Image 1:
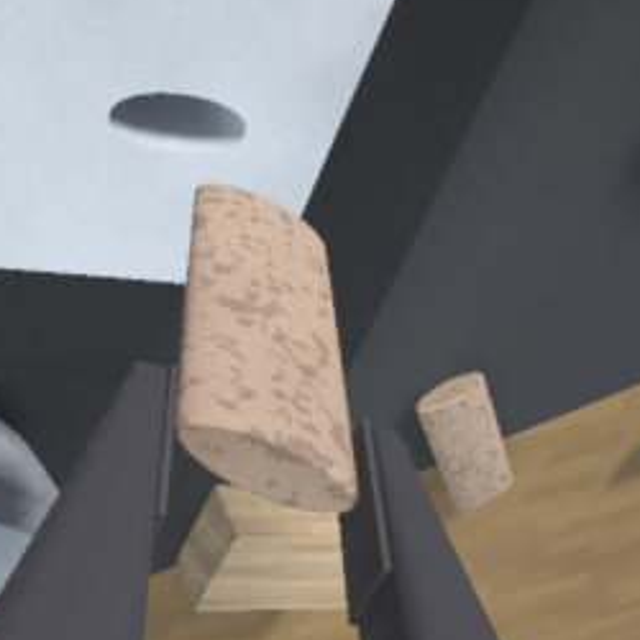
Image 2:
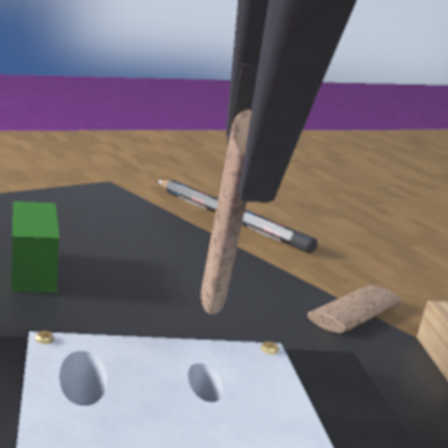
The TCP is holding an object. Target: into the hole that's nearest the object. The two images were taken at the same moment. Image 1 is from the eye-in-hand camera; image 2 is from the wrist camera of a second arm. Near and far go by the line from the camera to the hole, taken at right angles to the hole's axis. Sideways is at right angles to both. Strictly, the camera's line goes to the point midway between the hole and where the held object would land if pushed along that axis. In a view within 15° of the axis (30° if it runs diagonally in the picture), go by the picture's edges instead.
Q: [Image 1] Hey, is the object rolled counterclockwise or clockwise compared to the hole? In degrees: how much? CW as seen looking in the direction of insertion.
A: clockwise, 12°
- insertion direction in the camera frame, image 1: [-0.32, -0.69, 0.65]

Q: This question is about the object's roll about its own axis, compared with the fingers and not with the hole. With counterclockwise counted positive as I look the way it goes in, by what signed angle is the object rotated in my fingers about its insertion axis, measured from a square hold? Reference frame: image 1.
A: -12°
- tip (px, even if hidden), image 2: (214, 291)

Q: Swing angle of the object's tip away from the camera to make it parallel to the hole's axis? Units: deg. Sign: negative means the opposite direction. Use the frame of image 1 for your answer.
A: -16

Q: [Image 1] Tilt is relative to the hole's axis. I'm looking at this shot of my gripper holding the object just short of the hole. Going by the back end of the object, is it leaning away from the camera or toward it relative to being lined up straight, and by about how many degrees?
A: Toward the camera, 16°
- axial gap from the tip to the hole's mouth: 30.6 mm
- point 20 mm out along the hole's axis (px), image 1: (213, 183)
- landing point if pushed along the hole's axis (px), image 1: (202, 124)
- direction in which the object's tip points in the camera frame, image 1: [-0.01, -0.61, 0.79]
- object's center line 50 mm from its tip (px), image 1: (267, 426)
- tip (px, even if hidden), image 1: (260, 221)
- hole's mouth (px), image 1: (179, 123)
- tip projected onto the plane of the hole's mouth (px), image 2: (201, 375)
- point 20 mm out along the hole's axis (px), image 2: (213, 327)
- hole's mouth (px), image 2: (205, 381)
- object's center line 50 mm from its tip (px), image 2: (241, 155)

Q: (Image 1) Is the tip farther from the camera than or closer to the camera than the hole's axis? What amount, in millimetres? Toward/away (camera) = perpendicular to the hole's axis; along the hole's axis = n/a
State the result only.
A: farther, 2.5 mm

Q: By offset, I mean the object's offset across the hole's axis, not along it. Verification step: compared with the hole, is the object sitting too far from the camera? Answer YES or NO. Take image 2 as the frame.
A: YES
